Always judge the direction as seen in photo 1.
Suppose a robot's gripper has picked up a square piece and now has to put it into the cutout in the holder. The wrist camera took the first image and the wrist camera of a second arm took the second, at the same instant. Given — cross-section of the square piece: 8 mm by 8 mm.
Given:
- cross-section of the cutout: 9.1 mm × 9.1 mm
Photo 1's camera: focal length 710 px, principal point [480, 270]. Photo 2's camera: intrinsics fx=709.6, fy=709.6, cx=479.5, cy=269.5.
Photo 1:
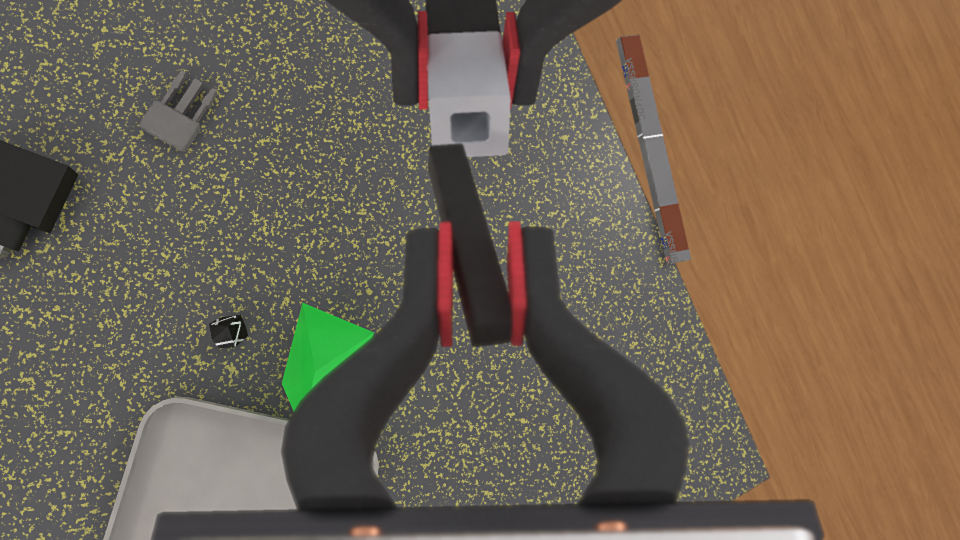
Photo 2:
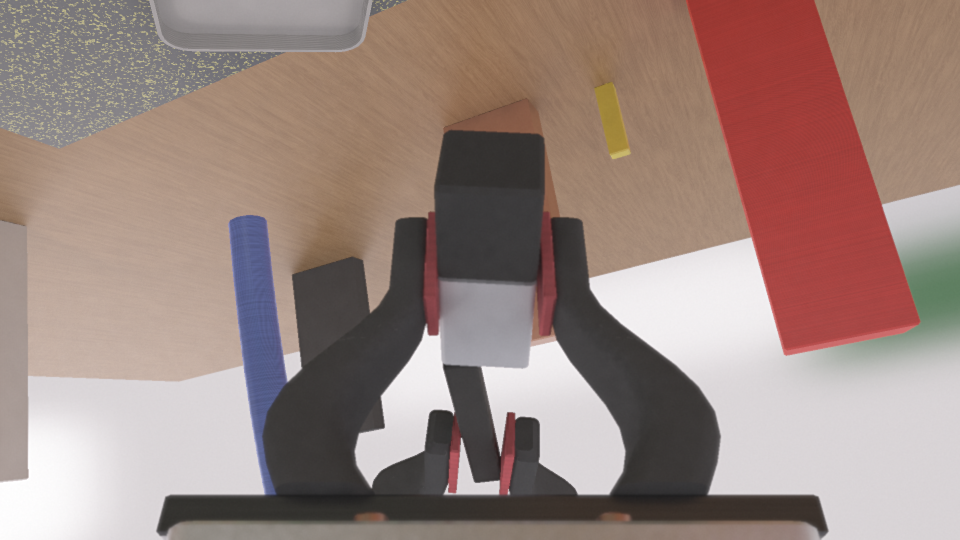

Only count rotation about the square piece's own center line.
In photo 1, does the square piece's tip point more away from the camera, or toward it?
away
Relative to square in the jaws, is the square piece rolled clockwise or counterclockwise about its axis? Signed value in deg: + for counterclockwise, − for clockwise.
-6
